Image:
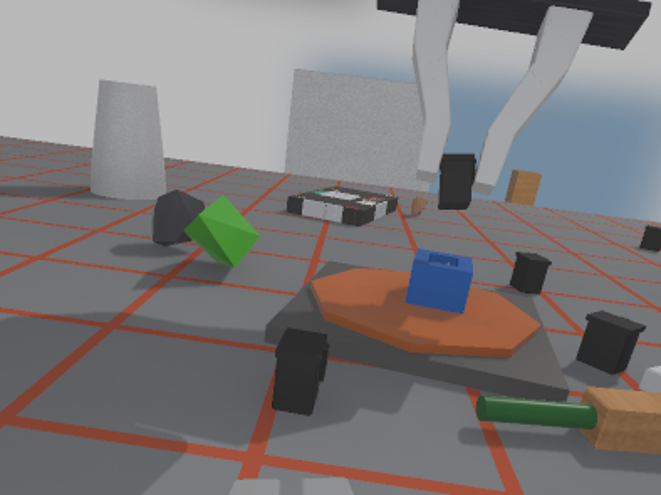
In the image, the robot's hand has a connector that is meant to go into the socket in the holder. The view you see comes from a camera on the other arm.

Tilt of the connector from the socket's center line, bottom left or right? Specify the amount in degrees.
8.9° right

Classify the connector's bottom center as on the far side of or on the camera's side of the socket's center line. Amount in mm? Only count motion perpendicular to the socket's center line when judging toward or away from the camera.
Unclear from this view: probably between 4.0 mm to the camera's side and 9.0 mm to the far side. I'd look again from closer, or from another side.

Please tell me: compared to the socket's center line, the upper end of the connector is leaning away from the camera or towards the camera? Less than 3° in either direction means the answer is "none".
away

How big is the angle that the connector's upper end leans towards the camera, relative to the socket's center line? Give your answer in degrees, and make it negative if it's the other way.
-17.7
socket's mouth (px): [443, 259]
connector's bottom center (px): [453, 206]
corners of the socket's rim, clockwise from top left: [430, 253], [458, 258], [458, 266], [428, 261]
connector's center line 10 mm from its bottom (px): [455, 179]
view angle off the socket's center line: 77.2°
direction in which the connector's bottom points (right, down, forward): [-0.05, 1.00, 0.05]
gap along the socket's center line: 20.4 mm
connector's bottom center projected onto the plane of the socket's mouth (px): [442, 258]
